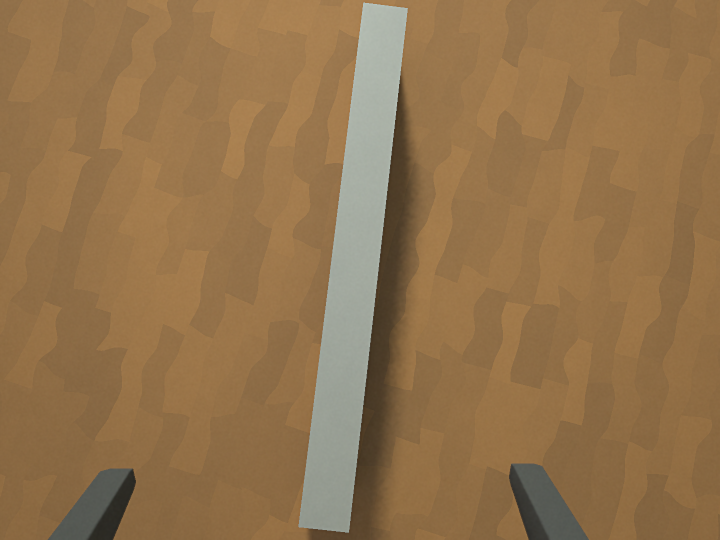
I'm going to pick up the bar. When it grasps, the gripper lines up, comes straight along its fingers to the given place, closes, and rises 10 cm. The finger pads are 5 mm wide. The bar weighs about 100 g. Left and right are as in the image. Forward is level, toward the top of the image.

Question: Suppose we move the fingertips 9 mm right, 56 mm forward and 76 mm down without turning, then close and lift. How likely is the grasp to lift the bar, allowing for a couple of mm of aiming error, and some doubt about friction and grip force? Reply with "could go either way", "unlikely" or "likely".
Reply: likely

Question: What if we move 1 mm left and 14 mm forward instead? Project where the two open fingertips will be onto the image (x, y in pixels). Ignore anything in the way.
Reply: [131, 410] and [501, 407]

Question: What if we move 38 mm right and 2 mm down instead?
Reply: [308, 472] and [669, 467]

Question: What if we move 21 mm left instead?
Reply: [36, 476] and [415, 471]
